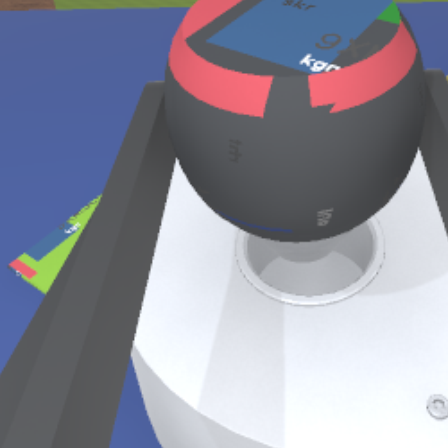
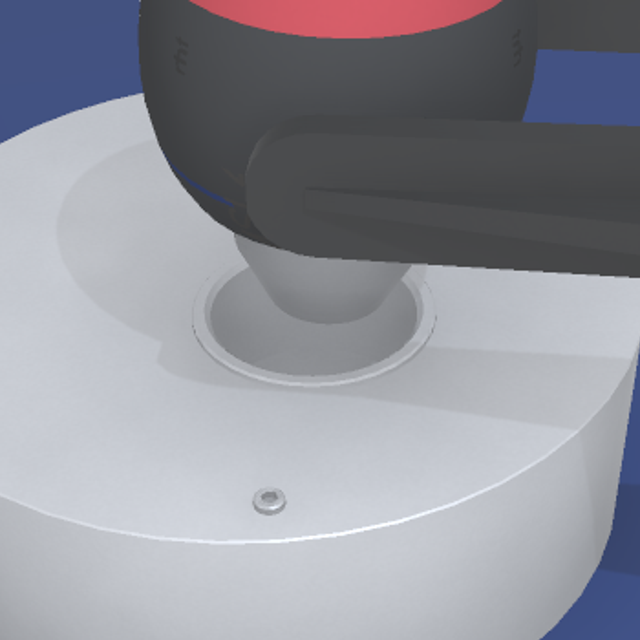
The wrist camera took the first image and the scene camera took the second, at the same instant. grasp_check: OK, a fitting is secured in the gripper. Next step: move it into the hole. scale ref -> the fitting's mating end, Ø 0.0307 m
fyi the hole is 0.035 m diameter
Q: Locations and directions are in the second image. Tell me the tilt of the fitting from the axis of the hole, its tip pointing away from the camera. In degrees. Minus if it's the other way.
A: 1
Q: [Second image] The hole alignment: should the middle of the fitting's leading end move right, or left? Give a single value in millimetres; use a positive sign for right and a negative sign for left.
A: -2.3
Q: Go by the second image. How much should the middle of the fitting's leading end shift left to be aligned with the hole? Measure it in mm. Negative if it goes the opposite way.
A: 2.3
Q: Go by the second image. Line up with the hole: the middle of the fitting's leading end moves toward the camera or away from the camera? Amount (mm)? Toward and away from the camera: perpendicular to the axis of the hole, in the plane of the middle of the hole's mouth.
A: away, 2.0 mm
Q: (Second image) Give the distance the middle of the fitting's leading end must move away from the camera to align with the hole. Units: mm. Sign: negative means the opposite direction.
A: 2.0
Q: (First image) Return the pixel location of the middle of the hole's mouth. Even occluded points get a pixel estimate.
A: (310, 239)
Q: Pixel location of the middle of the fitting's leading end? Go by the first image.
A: (303, 232)
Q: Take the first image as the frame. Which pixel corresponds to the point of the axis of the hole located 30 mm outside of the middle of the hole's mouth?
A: (307, 153)
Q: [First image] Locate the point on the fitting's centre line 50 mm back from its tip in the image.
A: (294, 77)
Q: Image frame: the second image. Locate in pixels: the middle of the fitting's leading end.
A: (327, 287)
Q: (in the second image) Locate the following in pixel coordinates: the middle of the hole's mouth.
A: (313, 306)
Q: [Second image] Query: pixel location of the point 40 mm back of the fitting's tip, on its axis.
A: (335, 70)
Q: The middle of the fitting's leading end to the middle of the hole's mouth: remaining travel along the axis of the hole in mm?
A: 5.5 mm
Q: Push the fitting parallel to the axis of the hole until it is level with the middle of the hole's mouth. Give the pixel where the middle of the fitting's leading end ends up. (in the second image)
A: (327, 313)
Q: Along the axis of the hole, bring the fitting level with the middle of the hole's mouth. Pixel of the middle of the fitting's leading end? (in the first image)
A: (304, 246)
